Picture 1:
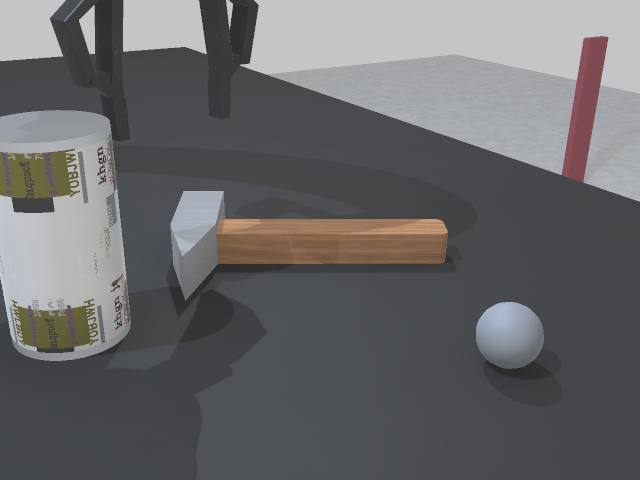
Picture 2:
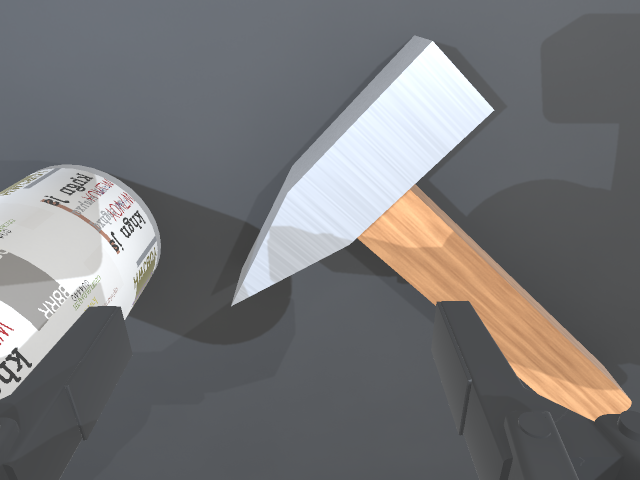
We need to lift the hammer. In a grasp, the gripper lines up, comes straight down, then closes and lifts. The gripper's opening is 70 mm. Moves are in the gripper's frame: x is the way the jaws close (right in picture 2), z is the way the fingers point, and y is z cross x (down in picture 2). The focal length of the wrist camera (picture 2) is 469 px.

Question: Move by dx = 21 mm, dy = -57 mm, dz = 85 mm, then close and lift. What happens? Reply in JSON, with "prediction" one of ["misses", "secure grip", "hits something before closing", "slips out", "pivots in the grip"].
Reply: {"prediction": "slips out"}

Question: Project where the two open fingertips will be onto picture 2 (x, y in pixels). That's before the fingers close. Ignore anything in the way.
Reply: [248, 37] and [456, 33]
